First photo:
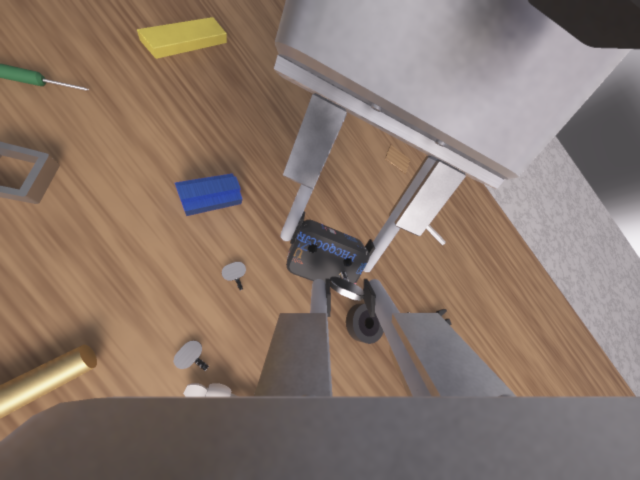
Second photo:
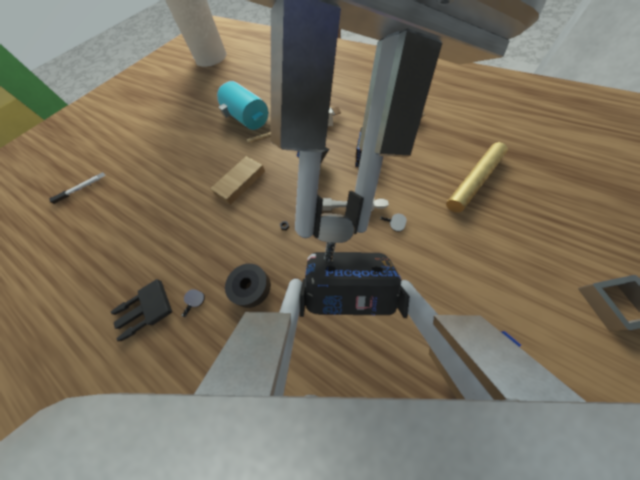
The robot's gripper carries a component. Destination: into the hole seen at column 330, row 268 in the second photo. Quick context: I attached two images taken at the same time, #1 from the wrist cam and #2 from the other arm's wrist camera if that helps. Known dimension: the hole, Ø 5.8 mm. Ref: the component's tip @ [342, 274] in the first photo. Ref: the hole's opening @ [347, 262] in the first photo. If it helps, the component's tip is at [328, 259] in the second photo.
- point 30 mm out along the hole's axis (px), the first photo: [358, 288]
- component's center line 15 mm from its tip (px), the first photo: [345, 284]
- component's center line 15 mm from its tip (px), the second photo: [332, 235]
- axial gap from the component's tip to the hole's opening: 0.5 mm
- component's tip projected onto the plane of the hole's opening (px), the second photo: [328, 260]
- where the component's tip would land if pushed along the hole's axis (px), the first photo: [342, 274]
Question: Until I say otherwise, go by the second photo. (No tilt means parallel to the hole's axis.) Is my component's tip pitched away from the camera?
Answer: Yes.
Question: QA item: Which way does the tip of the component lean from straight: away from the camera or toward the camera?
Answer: The tip leans 5° away from the camera.
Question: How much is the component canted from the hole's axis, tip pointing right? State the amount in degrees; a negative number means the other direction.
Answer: -6
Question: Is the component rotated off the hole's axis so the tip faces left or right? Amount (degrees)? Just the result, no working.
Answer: 6° left
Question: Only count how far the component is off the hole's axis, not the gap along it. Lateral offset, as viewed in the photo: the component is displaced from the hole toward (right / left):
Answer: Left
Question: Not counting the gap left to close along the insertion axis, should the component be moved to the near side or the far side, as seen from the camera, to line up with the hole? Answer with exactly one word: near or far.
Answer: near
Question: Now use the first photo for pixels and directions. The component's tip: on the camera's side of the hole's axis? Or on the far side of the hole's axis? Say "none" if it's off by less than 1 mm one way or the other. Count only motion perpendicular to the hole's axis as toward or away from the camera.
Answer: far side
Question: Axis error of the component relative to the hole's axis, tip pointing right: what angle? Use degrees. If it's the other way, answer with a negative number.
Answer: 1
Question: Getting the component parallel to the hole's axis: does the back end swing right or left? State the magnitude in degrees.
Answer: 1° right
